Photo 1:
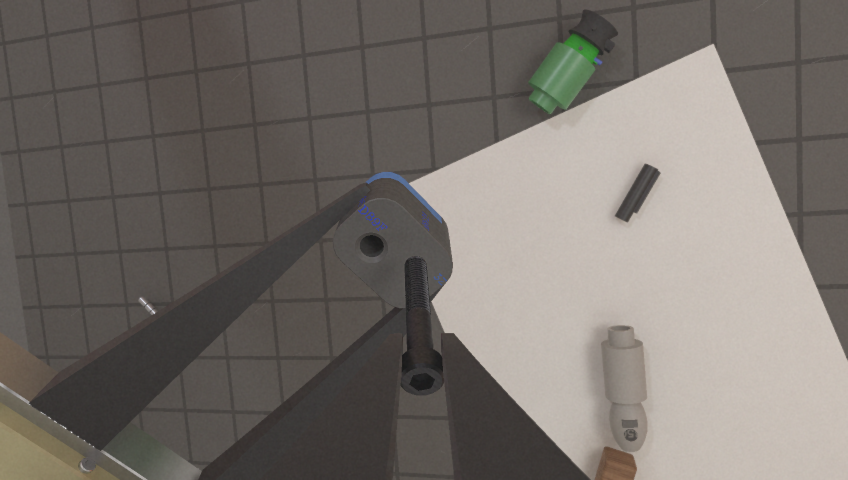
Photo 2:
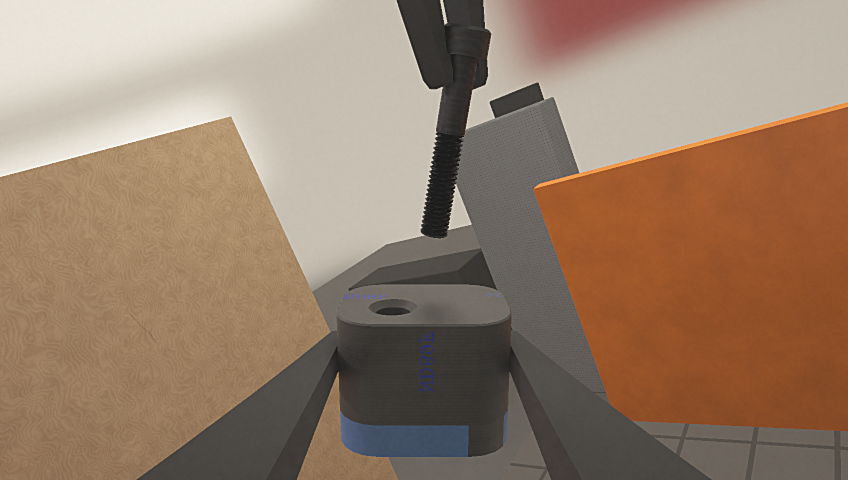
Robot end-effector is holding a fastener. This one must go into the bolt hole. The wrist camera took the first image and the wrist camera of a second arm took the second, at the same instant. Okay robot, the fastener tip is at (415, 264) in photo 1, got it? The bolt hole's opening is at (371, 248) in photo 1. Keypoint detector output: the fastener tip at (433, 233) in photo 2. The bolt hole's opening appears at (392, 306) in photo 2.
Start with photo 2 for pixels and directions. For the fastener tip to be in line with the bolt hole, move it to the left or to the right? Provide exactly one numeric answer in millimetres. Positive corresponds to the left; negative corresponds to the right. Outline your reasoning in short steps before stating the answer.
Tip at (433, 233), bolt hole at (392, 306)
Gap along the axis ≈ 12.7 mm
Pushed straight in, it lands at (433, 291)
Its miss has a component of 40.6 px to the right
Scale that way ≈ 4.85 px/mm
Offset = 40.6 / 4.85 = 8.4 mm
Answer: +8.4
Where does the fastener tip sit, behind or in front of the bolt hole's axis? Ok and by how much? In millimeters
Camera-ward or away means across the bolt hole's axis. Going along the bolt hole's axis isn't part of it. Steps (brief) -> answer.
Photo 2: tip at (433, 233), bolt hole at (392, 306)
Photo 1: tip at (415, 264), bolt hole at (371, 248)
Let g be the gap along the axis, d the offset away from photo 2's camera, and s the offset to the right in photo 2
s ≈ 8.4 mm
In photo 2 it looks 15.0 mm out along the axis: 0.94 g + 0.33 d - 0.01 s = 15.0
In photo 1 it looks 2.1 mm out along the axis: 0.41 g - 0.76 d + 0.5 s = 2.1
Solving: g = 12.7 mm, d = 9.6 mm
Answer: 9.6 mm behind
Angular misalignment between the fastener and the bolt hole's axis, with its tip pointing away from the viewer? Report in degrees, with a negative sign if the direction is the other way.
+5
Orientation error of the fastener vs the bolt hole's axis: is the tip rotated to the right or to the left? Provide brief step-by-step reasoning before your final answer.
Tip at (433, 233)
30 mm back along its center line: (457, 87)
If it were straight, that would be at (434, 85)
The difference has a component of 22.6 px to the right
At about 5.11 px/mm, that's 22.6 / 5.11 = 4.4 mm
Its rear end leans asin(4.4 / 30) = 8° that way, so its tip points to the left
Answer: left
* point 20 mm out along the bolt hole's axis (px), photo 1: (365, 279)
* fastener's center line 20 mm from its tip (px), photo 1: (418, 313)
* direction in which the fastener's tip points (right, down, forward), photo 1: [-0.04, -0.54, 0.84]
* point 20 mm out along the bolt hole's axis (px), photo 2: (391, 206)
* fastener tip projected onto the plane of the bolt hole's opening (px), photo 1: (415, 245)
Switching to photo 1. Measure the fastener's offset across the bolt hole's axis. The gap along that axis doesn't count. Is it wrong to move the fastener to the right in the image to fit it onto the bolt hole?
Yes
